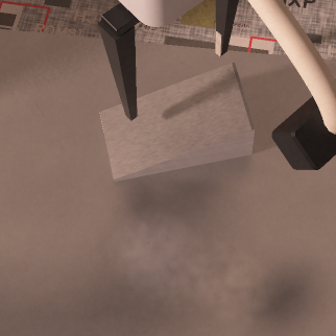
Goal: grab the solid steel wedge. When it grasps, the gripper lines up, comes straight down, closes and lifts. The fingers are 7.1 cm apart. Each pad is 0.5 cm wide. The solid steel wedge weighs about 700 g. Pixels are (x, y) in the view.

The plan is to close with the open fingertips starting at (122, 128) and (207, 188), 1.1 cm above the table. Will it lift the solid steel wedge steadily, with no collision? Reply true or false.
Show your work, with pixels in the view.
Way in: clear.
The fingers overlap it by 0.5 cm from their tips.
They meet a corner or a slope.
That's too steep for friction to hold.
Answer: false
